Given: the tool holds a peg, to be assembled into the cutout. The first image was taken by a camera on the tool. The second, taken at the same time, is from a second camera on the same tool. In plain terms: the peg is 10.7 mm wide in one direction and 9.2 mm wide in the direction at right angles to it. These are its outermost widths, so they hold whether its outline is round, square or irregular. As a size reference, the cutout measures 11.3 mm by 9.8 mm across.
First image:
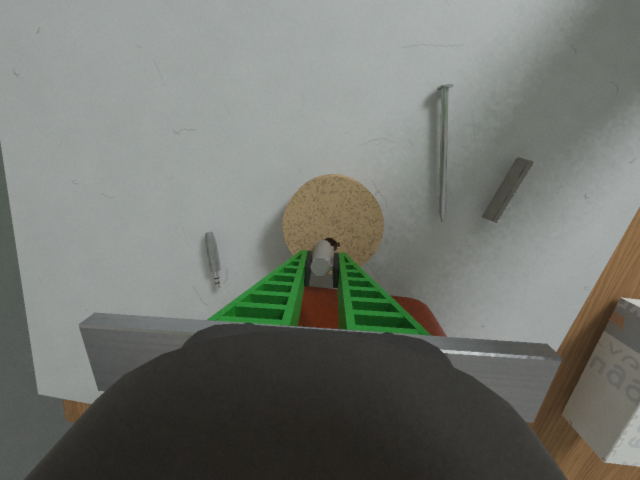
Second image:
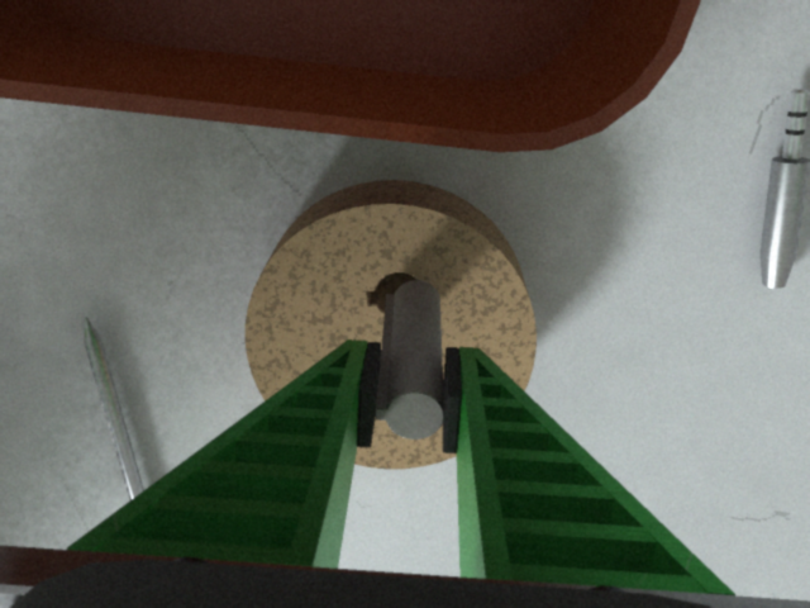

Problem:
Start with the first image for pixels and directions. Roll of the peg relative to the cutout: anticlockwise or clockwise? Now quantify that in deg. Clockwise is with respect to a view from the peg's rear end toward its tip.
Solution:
9.2° clockwise
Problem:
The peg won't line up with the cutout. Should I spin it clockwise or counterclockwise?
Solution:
Spin it 9.2° counterclockwise.
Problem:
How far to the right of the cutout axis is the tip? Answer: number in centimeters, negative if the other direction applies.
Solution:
-0.36
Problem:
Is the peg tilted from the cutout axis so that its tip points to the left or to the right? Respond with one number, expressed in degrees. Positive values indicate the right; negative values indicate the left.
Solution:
0.7
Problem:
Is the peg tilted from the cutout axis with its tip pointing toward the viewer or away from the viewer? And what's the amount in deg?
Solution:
5.7° away
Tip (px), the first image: (323,247)
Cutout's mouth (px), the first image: (329,245)
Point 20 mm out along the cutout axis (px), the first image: (328,257)
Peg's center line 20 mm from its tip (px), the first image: (321,256)
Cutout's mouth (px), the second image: (399,295)
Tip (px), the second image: (416,300)
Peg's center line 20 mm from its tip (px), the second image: (415,353)
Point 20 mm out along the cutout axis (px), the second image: (395,337)
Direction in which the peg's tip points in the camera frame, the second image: [0.02, -0.48, 0.88]
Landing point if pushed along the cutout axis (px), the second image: (417,295)
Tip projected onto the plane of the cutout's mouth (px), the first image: (323,245)
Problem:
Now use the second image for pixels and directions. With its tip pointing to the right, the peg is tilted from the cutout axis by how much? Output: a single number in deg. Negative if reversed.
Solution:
-0.9
